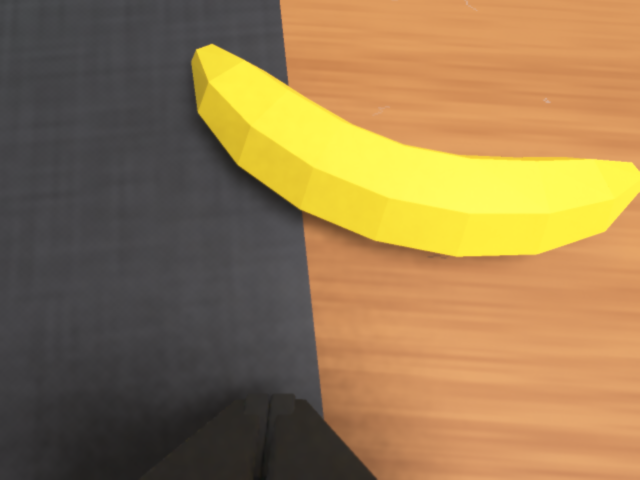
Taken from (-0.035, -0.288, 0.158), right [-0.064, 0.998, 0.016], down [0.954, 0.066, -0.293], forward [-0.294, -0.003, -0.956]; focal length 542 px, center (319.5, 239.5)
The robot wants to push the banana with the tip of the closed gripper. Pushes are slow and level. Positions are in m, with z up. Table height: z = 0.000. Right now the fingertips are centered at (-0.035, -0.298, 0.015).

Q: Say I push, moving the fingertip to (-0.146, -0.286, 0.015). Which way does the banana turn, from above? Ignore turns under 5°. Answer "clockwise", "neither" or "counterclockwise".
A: clockwise
